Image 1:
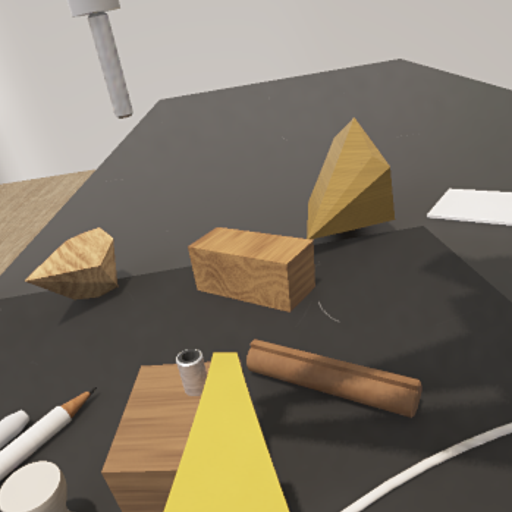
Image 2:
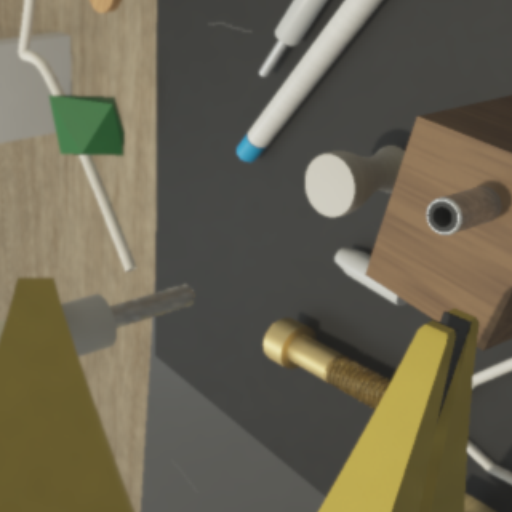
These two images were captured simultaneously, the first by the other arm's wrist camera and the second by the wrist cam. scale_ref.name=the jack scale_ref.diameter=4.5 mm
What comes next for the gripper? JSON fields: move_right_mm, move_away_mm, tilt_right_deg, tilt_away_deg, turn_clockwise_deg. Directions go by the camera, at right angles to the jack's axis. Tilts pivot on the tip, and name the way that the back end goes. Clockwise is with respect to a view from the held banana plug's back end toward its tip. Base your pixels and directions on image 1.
{"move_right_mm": 0.1, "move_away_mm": 0.0, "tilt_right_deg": 0, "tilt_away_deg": 0, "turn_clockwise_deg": 0}
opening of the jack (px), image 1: (188, 356)
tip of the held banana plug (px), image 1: (125, 117)
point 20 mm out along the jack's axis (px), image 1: (173, 300)
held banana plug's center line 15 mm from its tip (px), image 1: (101, 31)
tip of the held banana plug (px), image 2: (190, 294)
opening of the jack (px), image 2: (442, 216)
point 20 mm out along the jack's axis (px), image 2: (375, 237)
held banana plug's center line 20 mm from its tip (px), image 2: (92, 323)
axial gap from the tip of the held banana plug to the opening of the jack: 65.9 mm
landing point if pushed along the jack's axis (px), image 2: (442, 216)
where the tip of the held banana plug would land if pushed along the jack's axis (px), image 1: (188, 356)
